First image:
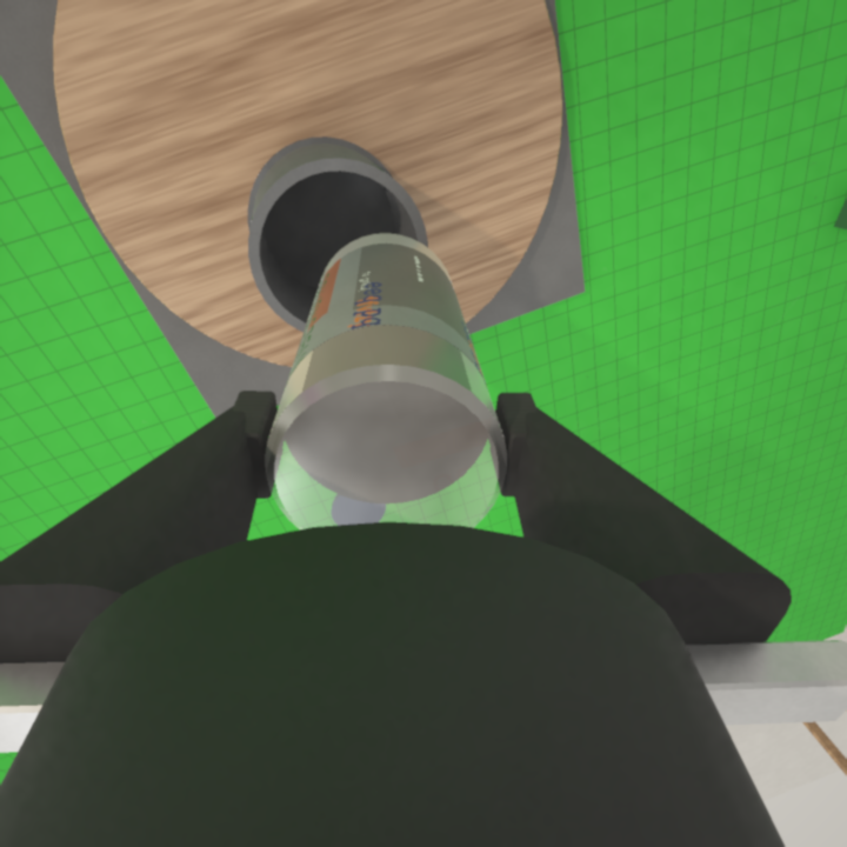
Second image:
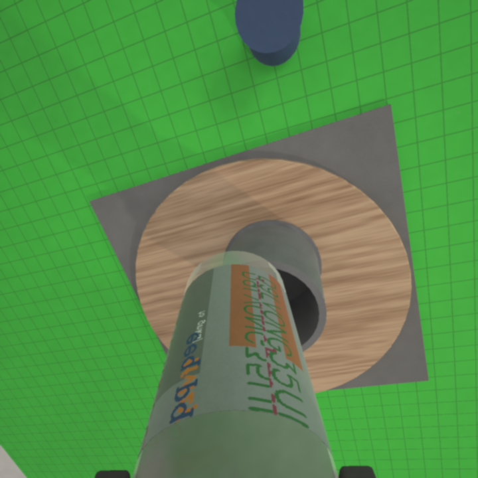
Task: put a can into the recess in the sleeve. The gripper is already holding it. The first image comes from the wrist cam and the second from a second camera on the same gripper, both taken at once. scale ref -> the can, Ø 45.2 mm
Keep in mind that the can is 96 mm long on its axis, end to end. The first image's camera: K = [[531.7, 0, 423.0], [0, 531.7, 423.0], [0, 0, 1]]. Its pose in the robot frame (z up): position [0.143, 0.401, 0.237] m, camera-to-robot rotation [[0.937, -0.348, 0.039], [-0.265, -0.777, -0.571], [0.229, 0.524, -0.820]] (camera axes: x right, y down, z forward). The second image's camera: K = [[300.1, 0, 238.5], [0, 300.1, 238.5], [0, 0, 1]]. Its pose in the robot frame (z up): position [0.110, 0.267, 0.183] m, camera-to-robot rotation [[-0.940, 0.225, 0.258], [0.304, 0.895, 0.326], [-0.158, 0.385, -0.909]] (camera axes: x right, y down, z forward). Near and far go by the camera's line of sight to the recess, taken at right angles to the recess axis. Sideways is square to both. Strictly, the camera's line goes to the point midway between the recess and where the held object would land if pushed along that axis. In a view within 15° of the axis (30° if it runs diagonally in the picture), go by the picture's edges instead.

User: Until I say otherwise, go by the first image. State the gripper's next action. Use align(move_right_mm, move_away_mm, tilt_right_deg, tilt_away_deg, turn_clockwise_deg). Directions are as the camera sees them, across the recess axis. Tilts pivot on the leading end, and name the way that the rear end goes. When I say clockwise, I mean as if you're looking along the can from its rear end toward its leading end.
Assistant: align(-7.5, -18.0, 9, 4, 0)
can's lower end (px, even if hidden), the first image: [386, 301]
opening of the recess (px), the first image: [341, 257]
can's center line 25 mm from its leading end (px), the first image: [387, 329]
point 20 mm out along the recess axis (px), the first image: [348, 275]
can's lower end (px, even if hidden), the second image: [235, 293]
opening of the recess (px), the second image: [265, 313]
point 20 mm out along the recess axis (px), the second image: [261, 342]
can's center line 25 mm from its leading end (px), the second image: [235, 328]
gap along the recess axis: 5.0 mm
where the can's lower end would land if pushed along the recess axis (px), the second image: [237, 287]
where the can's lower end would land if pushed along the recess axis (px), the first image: [384, 296]
